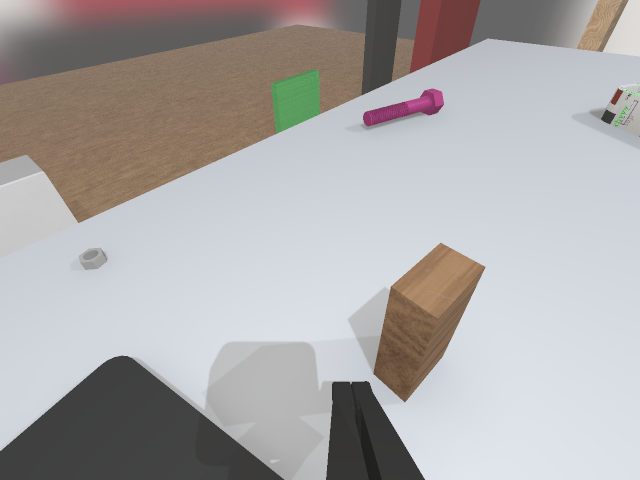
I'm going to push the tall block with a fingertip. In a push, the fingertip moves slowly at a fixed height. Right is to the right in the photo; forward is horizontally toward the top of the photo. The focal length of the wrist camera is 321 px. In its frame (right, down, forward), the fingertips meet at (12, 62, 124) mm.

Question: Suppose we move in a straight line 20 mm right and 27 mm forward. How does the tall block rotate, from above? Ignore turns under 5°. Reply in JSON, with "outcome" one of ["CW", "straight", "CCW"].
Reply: {"outcome": "CW"}
